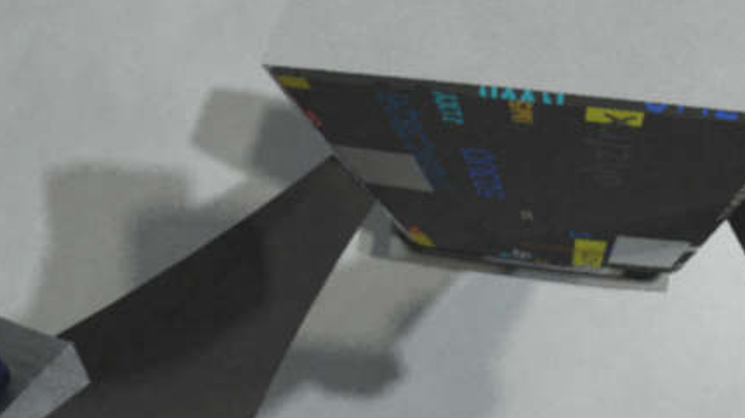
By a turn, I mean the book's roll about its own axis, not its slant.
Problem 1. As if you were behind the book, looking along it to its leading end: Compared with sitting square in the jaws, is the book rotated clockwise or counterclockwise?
Clockwise
